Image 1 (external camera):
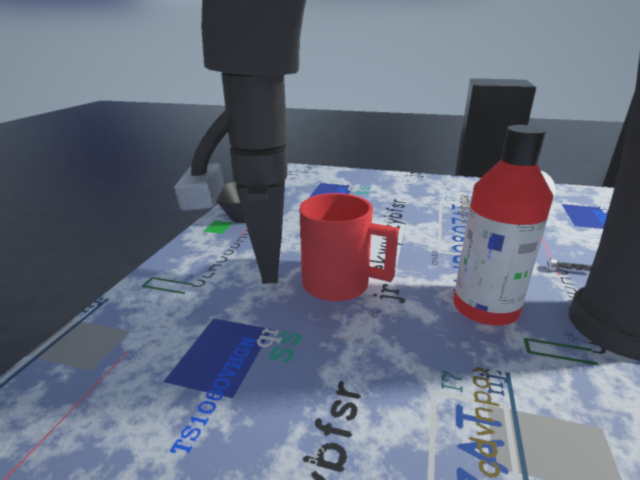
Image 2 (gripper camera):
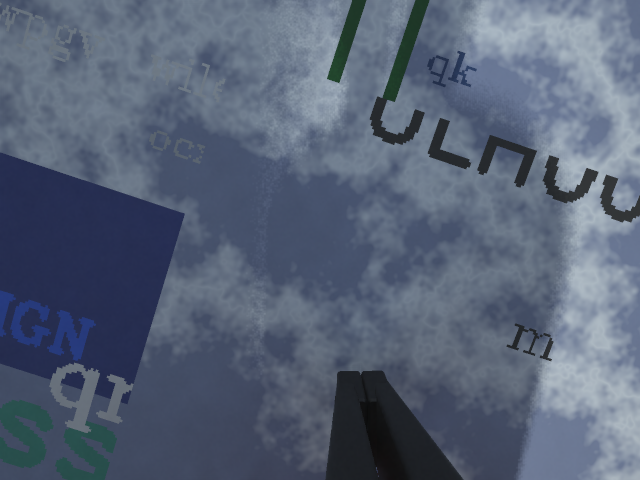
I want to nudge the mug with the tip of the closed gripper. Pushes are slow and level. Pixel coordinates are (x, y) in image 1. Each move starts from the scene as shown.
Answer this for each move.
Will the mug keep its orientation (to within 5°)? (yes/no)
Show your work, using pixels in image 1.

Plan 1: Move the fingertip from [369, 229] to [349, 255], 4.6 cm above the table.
Center of mass: [340, 251]
Looking along the push, its line passes 1.5 cm left of the center of mass.
Pushing on the left turns it clockwise.
Answer: no

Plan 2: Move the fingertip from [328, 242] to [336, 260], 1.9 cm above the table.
Center of mass: [340, 251]
Looking along the push, its line passes 0.1 cm right of the center of mass.
That leaves almost no lever to turn it.
Answer: yes
